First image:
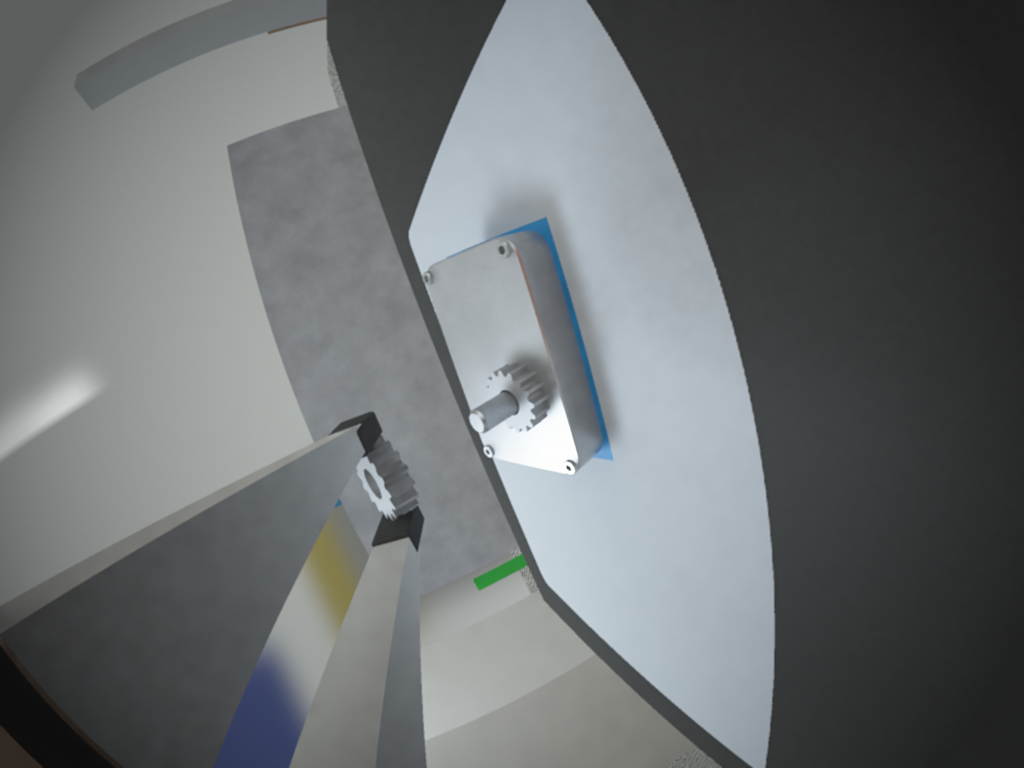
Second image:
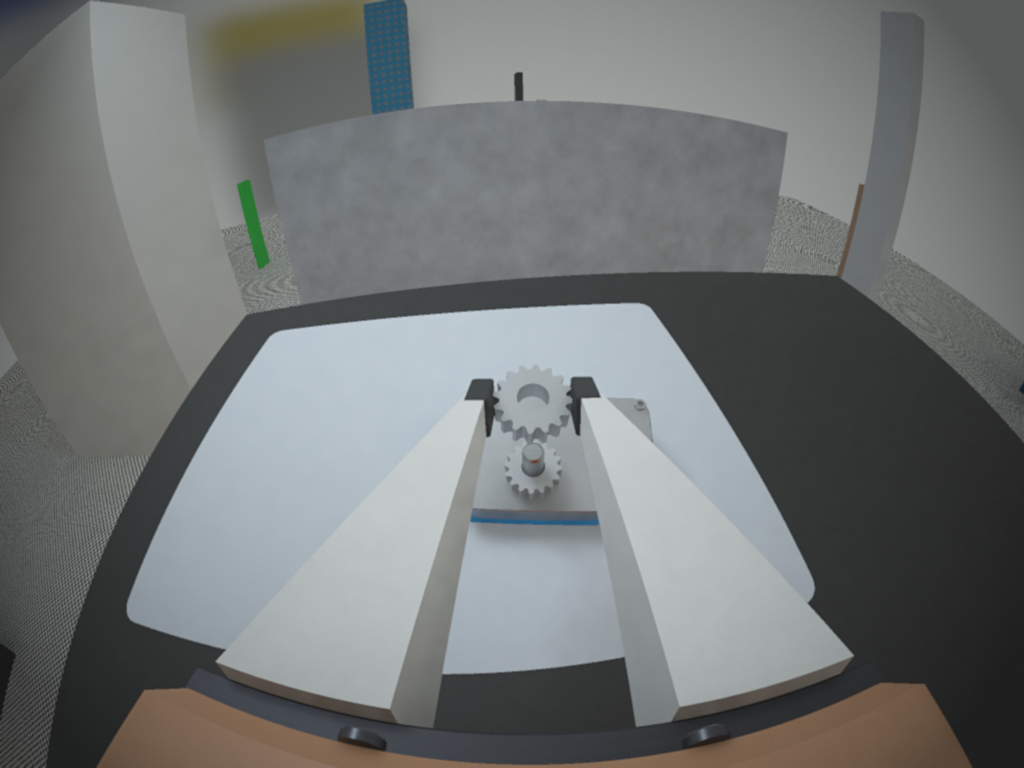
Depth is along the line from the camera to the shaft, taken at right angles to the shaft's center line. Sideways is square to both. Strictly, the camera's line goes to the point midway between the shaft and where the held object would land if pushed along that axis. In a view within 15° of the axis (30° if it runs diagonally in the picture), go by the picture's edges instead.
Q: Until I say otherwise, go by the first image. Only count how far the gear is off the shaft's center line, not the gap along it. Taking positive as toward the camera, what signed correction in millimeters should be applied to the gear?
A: +1.0 mm
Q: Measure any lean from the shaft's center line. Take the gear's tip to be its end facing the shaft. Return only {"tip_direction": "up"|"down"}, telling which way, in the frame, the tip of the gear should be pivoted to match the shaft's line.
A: {"tip_direction": "up"}
